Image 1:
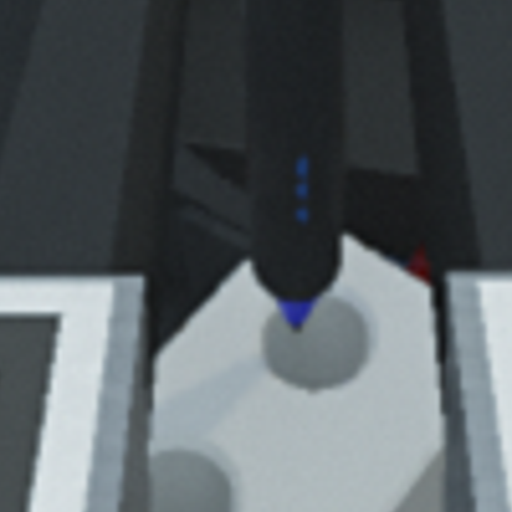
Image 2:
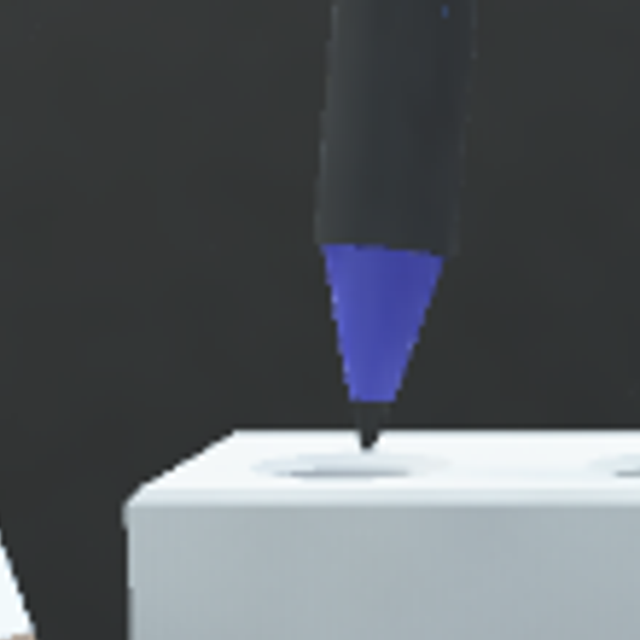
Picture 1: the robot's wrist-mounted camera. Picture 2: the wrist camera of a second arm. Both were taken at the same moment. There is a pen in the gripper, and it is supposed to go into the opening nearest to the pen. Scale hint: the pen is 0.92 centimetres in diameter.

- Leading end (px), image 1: [296, 328]
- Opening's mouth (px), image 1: [315, 334]
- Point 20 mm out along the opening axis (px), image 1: [310, 200]
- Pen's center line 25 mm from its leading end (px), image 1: [295, 189]
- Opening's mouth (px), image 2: [351, 465]
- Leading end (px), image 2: [366, 450]
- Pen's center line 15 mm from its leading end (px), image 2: [386, 221]
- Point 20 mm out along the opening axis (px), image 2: [342, 159]
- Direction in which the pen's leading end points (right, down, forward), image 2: [-0.10, 0.99, 0.07]
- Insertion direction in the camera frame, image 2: [0.00, 0.98, 0.18]
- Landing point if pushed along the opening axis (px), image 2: [367, 468]
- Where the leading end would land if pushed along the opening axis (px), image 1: [296, 335]
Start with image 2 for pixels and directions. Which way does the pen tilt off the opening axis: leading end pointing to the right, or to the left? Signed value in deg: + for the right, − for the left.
-7
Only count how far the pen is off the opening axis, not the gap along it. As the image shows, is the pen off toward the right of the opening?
Yes
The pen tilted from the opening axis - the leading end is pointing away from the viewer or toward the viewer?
Toward
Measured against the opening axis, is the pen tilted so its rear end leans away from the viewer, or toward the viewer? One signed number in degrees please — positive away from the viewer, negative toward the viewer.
5
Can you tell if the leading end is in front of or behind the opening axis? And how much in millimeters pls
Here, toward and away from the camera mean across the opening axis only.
1.6 mm in front
